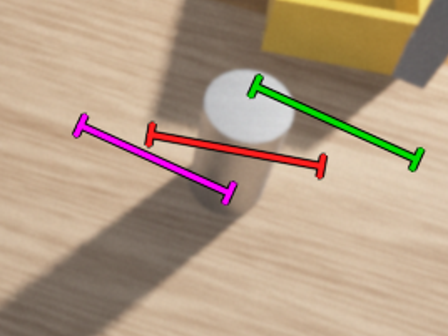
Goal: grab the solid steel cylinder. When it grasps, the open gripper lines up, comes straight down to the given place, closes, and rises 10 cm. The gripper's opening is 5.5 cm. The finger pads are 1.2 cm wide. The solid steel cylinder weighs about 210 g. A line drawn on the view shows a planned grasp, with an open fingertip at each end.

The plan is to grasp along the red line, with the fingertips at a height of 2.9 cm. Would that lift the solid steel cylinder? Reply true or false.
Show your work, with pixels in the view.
Open fingertips: (150, 134) and (321, 166)
Way in: clear.
The fingers overlap it by 1.9 cm from their tips.
Width at the pads: 2.5 cm
Once gripped, the pads press on it head-on.
Weight: about 210 g
Center of mass: (236, 146), 0.5 cm horizontally from the middle of where it's gripped
The pads can hold that.
Answer: true
